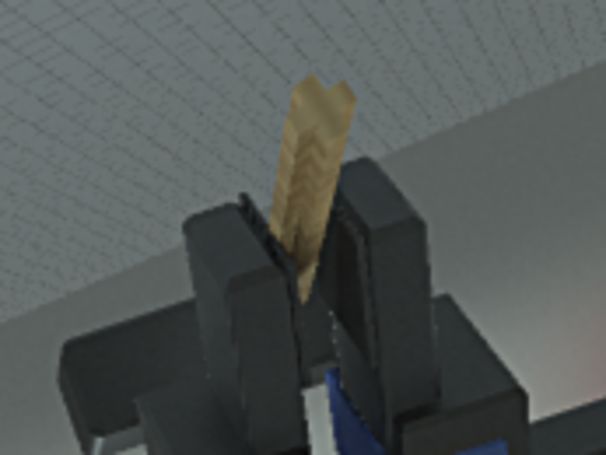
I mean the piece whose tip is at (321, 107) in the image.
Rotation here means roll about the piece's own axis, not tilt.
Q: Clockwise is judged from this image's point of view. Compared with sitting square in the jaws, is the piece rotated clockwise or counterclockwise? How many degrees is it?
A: 12° counterclockwise

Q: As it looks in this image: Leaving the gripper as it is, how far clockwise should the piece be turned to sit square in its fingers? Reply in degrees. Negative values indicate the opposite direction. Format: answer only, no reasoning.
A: 12
